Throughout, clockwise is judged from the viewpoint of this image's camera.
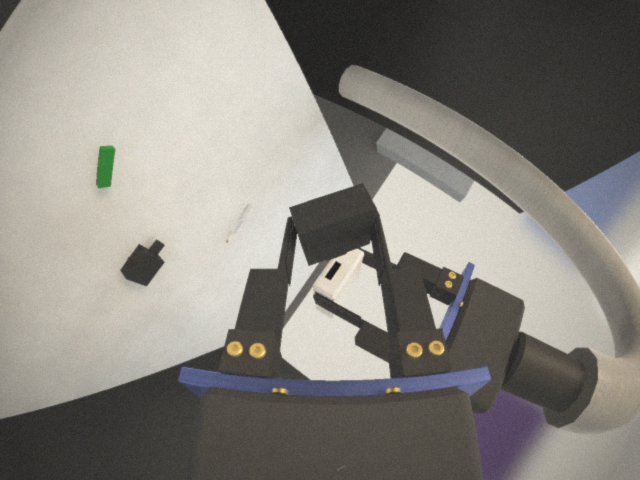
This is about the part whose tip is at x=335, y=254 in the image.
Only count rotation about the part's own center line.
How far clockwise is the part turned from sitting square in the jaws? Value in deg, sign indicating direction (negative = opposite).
-20
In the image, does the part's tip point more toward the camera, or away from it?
Away
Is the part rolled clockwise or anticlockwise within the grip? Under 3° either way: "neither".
Anticlockwise
